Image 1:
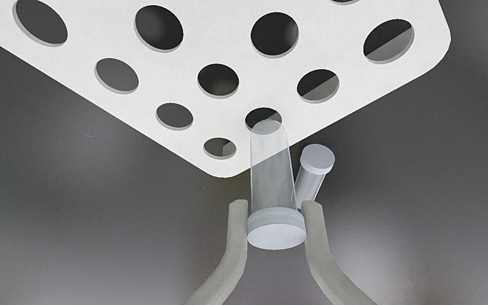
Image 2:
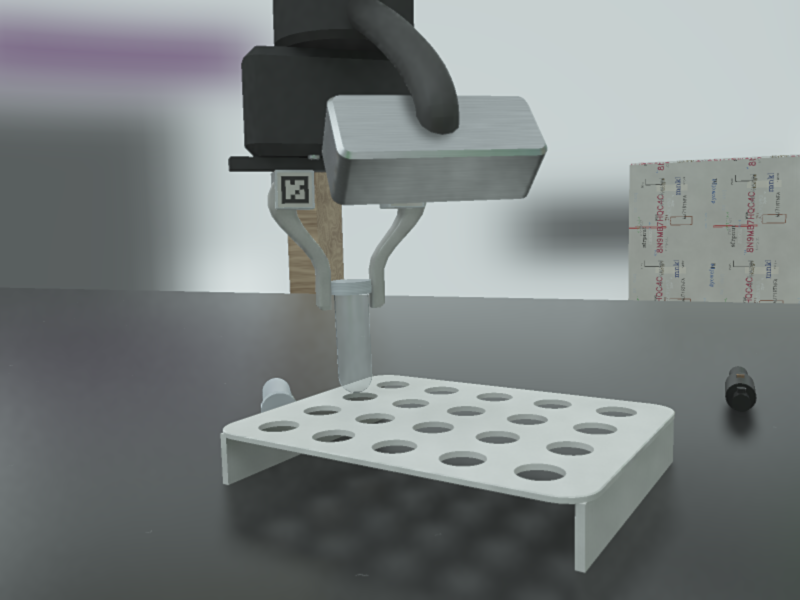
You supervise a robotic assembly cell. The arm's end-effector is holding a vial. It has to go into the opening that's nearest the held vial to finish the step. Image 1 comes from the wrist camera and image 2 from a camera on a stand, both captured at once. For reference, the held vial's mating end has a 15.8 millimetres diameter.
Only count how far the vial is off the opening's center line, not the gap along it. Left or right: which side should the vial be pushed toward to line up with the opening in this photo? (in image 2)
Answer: right
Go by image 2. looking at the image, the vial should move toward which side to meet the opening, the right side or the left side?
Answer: the right side
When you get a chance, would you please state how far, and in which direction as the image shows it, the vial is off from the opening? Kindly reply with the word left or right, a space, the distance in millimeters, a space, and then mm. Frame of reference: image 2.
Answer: left 1.7 mm
